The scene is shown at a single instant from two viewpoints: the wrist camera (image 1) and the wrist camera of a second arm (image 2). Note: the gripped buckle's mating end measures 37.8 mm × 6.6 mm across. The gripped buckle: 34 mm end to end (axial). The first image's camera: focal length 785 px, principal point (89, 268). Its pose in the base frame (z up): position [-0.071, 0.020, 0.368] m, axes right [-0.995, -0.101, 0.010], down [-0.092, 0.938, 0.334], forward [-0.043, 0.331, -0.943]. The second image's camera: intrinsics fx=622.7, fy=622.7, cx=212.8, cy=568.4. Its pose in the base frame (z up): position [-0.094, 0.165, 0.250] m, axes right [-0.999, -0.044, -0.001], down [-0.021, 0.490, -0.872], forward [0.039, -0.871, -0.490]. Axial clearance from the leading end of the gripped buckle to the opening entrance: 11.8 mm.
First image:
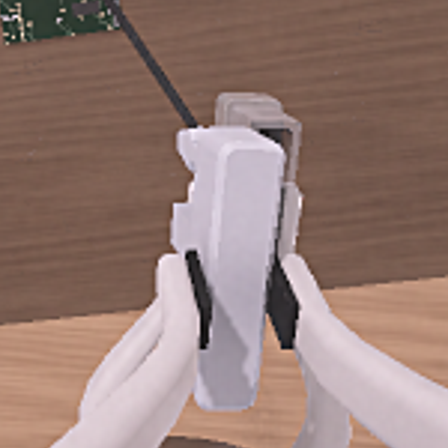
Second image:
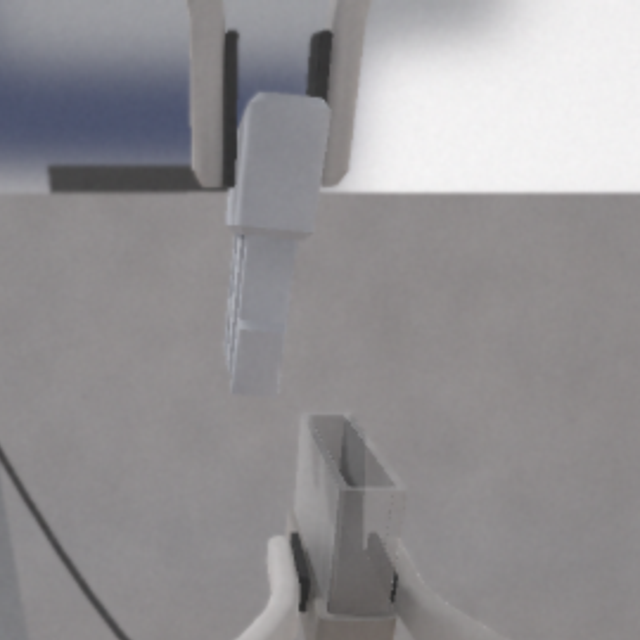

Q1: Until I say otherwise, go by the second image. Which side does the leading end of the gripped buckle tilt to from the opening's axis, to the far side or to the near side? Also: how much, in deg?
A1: near side, 1°
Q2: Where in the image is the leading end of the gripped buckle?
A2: (246, 371)
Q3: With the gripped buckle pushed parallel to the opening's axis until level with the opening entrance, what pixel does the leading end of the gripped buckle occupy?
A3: (245, 440)
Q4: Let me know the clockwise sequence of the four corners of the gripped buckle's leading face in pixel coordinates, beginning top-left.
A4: (223, 351), (257, 354), (277, 398), (231, 394)
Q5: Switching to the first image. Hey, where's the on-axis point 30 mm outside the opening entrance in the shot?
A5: (304, 273)
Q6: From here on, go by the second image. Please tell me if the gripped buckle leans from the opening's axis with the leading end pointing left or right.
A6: left
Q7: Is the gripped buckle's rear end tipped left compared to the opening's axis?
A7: no
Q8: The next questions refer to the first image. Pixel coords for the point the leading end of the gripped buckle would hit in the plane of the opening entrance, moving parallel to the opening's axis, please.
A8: (181, 205)
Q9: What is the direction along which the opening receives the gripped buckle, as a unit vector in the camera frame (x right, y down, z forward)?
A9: [-0.01, -0.33, 0.94]
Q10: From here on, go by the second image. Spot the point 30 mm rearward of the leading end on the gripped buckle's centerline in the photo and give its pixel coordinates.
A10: (269, 157)
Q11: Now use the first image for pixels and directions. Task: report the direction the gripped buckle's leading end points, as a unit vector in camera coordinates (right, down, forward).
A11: [-0.10, -0.33, 0.94]
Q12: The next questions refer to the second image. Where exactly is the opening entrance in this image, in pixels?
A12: (345, 445)
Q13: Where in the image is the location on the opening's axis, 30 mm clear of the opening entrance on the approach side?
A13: (366, 249)
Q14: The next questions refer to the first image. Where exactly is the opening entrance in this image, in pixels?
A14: (264, 223)
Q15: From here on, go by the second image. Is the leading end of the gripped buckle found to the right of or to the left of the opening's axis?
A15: left
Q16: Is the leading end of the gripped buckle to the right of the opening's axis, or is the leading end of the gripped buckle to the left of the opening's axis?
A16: left
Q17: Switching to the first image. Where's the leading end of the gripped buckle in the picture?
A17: (189, 221)
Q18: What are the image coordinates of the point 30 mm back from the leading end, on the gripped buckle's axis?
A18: (232, 276)
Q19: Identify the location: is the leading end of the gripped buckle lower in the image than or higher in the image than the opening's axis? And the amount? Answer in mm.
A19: higher, 4 mm
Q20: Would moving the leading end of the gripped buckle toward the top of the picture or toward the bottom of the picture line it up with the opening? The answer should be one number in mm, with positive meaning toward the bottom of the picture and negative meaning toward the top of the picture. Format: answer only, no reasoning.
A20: 4
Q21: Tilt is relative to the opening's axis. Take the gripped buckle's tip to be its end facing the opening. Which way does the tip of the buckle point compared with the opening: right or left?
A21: Left
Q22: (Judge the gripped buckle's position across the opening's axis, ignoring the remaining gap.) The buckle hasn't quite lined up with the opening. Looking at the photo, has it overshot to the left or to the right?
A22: It has overshot to the left.
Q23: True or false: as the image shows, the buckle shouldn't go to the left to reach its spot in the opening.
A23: True
